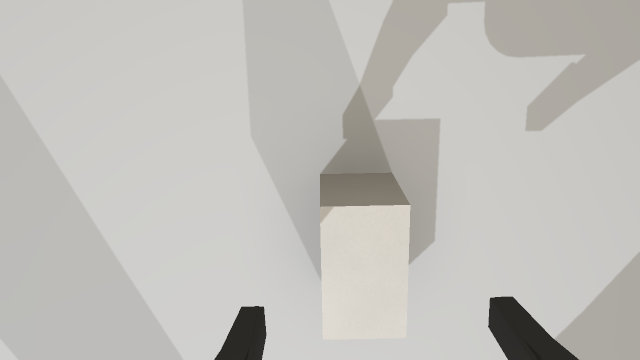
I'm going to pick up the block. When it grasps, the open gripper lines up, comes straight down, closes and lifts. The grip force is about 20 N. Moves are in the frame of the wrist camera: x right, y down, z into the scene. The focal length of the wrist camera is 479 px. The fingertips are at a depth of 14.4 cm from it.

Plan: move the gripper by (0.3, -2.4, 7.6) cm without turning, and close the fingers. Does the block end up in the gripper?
Yes.

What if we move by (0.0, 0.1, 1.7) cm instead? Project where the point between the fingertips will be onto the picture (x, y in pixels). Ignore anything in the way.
(370, 304)

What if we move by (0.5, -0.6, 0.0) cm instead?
(392, 295)

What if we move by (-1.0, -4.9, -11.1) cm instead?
(423, 69)
